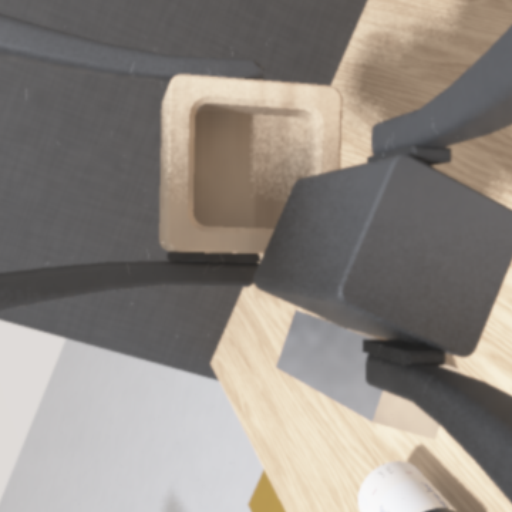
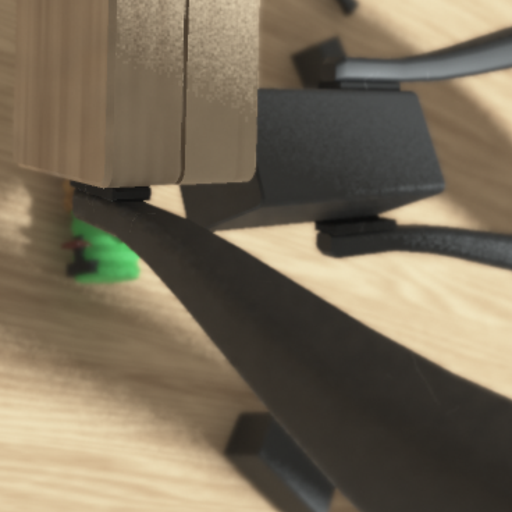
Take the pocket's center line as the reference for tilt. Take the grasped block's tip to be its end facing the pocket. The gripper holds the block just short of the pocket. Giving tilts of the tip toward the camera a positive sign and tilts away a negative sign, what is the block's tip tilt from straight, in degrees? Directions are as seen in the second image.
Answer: +5°
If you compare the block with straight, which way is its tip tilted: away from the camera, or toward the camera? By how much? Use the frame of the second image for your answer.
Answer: Toward the camera, 5 degrees
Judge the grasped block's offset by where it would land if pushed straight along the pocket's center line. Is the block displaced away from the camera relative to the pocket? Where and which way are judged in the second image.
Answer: Yes
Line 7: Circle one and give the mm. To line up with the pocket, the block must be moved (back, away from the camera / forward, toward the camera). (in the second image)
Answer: Forward, toward the camera, 11.7 mm
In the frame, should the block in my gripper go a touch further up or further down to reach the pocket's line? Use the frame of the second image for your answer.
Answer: up
